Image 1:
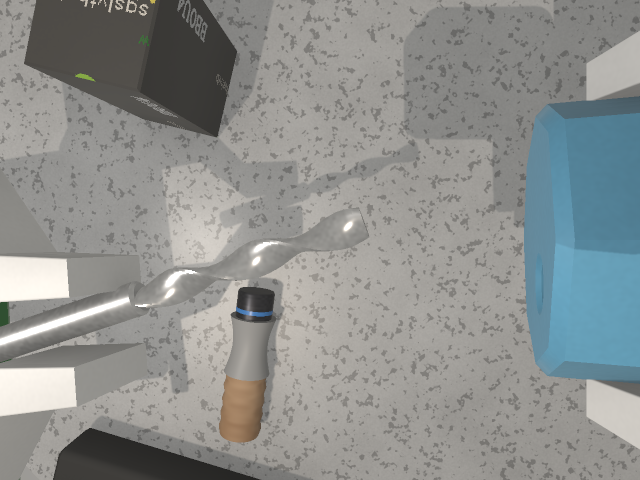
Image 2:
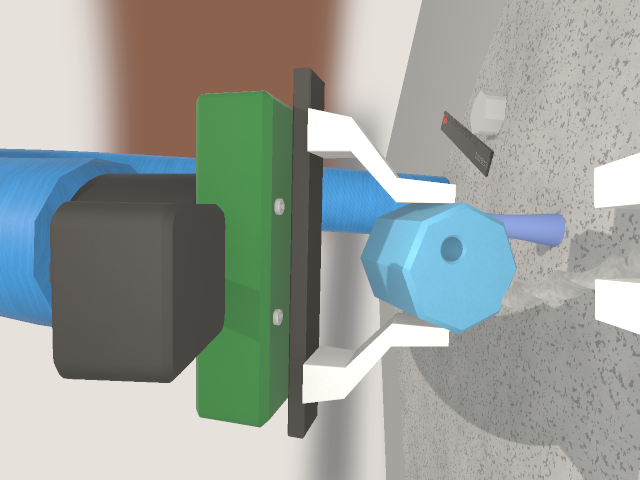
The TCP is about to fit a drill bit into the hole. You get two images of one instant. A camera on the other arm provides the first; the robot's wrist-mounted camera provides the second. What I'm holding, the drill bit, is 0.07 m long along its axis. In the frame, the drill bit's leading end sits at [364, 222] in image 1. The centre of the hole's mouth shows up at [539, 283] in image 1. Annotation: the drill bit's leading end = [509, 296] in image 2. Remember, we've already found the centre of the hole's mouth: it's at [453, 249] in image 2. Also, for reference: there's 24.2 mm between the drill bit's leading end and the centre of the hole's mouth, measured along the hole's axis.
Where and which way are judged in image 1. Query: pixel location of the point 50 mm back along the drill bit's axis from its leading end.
[82, 317]
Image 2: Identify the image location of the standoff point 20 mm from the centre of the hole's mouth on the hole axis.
[501, 257]
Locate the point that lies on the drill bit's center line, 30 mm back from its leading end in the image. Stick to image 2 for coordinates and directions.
[602, 275]
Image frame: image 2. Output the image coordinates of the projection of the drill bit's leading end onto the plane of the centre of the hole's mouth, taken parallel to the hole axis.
[450, 279]
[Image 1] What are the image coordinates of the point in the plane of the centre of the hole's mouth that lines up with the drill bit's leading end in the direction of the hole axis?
[539, 220]
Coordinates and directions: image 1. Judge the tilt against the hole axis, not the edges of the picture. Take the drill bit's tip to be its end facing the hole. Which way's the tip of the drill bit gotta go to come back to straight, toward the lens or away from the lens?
Toward
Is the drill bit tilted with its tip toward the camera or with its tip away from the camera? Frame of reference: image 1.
It's tilted 10° with its tip away from the camera.
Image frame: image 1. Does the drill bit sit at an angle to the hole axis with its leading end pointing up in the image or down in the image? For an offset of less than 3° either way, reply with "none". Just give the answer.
Up
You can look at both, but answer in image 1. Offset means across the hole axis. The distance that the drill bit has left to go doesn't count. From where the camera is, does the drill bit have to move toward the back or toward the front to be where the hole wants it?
back
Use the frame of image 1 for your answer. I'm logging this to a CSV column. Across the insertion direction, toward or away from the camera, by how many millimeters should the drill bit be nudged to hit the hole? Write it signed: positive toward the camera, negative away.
-0.7
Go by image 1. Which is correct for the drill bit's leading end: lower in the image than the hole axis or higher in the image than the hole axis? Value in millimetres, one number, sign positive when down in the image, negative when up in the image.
-8.5
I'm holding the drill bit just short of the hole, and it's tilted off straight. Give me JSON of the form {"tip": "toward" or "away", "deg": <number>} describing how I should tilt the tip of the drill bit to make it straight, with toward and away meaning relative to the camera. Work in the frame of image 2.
{"tip": "toward", "deg": 15}
